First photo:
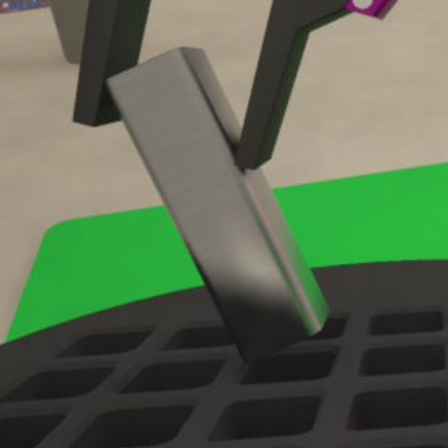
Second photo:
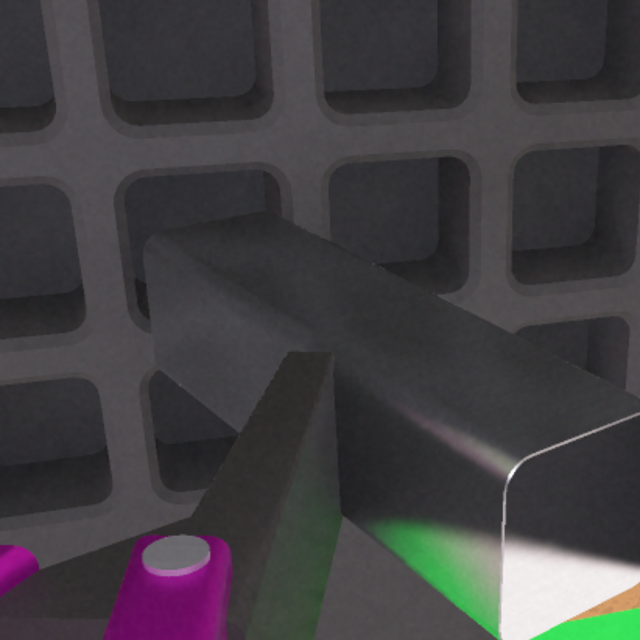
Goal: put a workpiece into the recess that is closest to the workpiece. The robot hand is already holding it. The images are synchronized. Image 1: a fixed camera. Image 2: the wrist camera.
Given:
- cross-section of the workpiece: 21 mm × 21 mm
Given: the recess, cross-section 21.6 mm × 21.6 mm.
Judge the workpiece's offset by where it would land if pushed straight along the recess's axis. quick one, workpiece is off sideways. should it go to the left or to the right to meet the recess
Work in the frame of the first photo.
to the left
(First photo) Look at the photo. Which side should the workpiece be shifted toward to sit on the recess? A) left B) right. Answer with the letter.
A
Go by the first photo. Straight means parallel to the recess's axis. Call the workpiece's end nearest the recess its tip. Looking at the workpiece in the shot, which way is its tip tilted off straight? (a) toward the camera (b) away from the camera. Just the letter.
a
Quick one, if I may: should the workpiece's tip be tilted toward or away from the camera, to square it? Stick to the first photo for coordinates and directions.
Away
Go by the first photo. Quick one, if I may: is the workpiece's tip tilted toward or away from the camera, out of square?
Toward
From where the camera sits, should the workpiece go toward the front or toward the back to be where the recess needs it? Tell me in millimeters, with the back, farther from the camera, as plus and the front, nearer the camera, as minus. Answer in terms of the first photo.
-4 mm
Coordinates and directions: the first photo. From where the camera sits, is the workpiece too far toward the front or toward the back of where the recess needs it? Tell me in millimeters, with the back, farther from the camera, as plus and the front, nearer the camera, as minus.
+4 mm
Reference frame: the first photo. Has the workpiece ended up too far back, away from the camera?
Yes
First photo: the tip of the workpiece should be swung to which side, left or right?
left
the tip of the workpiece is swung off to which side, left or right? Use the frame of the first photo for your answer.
right
